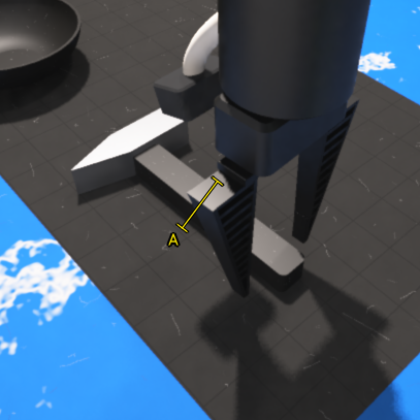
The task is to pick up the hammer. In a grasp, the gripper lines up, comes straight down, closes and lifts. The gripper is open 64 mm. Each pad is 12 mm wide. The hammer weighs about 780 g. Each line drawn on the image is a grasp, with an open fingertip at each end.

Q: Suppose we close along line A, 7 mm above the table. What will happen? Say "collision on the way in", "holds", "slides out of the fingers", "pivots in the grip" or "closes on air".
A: pivots in the grip
